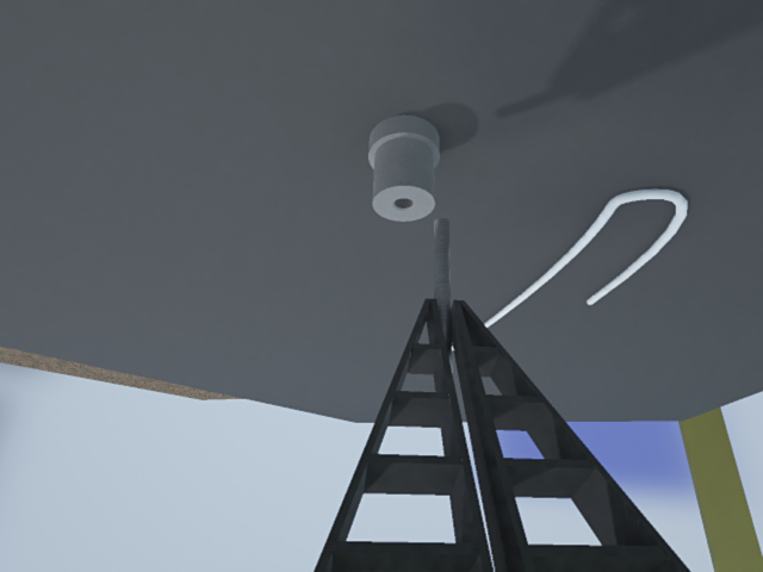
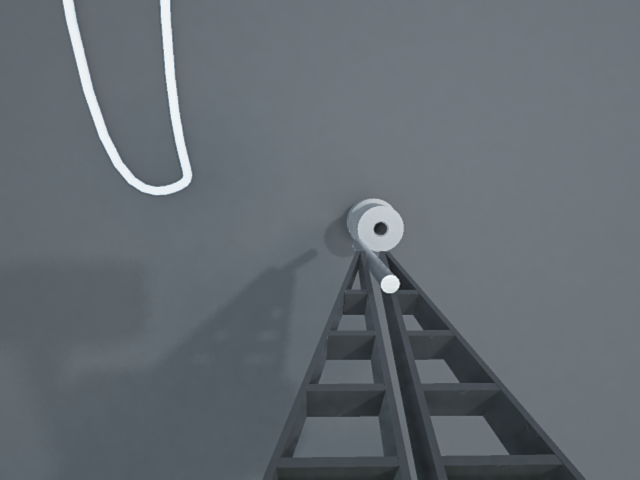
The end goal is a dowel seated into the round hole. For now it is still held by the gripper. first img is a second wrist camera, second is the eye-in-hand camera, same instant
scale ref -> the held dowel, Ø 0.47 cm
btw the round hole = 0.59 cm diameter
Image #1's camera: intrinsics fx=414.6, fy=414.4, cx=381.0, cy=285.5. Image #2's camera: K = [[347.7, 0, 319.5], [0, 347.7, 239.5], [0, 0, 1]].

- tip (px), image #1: (441, 222)
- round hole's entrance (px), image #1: (403, 204)
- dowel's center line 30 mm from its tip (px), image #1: (442, 316)
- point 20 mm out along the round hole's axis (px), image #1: (403, 261)
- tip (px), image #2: (357, 244)
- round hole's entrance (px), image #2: (380, 229)
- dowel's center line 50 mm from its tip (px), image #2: (386, 279)
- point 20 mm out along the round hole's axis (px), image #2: (391, 236)
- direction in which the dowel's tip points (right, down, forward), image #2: [-0.04, -0.18, 0.98]
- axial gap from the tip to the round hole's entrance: 8.7 mm
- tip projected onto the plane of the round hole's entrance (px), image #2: (355, 240)
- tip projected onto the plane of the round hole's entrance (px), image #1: (440, 198)

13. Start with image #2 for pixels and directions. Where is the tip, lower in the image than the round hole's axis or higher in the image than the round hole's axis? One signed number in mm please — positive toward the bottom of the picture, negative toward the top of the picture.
4.9

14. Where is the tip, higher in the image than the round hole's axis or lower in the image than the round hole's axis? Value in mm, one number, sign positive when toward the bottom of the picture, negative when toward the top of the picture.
4.9
